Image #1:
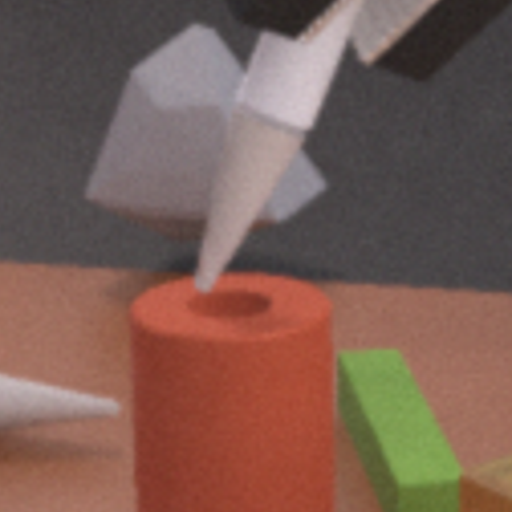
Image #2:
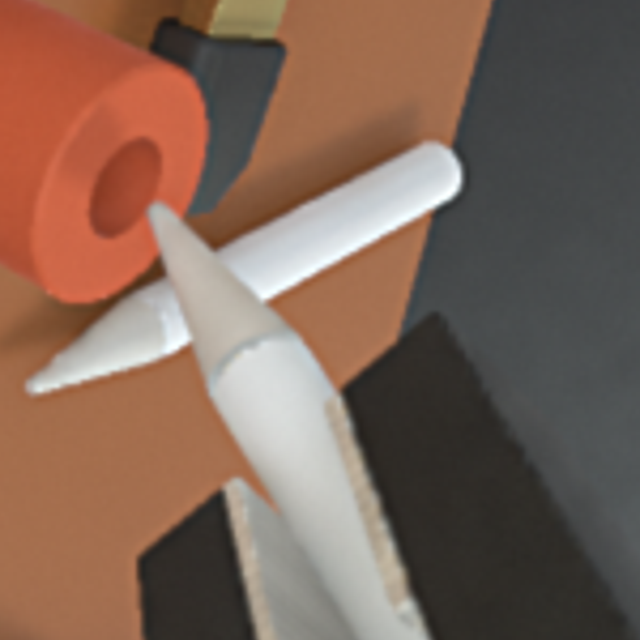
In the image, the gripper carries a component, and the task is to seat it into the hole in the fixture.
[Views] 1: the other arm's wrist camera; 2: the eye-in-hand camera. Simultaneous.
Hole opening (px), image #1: (230, 304)
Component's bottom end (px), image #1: (201, 288)
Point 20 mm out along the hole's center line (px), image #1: (224, 104)
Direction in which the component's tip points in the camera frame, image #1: [-0.38, 0.92, 0.05]
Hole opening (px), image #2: (125, 188)
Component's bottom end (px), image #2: (156, 209)
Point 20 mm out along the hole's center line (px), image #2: (333, 298)
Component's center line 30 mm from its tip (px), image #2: (333, 492)
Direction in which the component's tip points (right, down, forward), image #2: [-0.36, -0.75, 0.56]
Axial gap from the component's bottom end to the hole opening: 0.5 mm
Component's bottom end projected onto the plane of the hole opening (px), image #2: (151, 207)
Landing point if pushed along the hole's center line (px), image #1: (201, 293)
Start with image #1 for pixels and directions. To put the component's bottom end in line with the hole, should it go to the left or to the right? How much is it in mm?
Right, 2.8 mm
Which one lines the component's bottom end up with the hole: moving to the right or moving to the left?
Right
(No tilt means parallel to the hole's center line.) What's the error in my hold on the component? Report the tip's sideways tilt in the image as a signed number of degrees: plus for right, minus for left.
-24°
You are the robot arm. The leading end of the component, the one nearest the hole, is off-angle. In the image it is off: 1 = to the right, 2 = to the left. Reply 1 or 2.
2
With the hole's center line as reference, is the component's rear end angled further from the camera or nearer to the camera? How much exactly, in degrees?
Further, 7 deg
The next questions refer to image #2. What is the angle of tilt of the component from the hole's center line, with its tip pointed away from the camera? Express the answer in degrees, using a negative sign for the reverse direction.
11
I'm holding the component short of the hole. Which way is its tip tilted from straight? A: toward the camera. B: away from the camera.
B
